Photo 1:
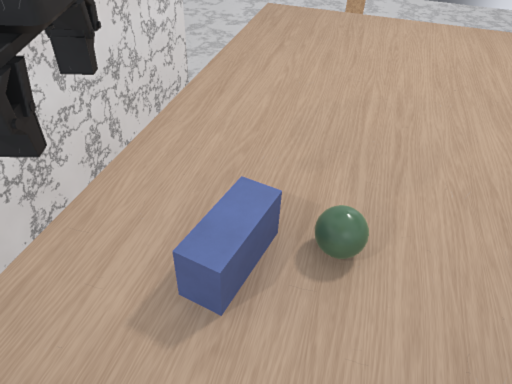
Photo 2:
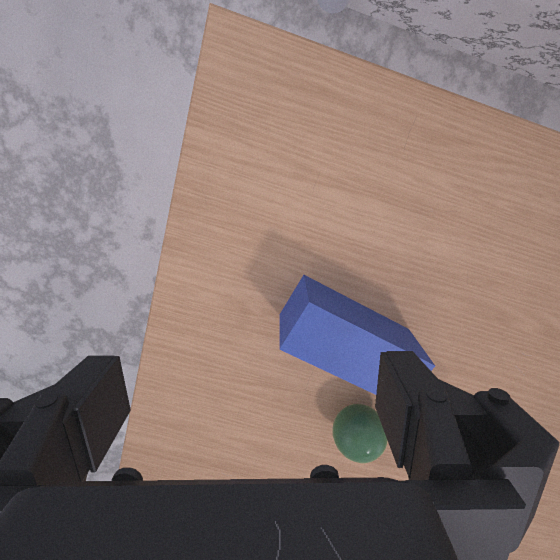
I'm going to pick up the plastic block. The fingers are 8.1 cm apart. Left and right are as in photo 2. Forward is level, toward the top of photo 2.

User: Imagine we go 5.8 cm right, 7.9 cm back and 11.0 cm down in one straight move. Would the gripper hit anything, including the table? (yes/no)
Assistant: no
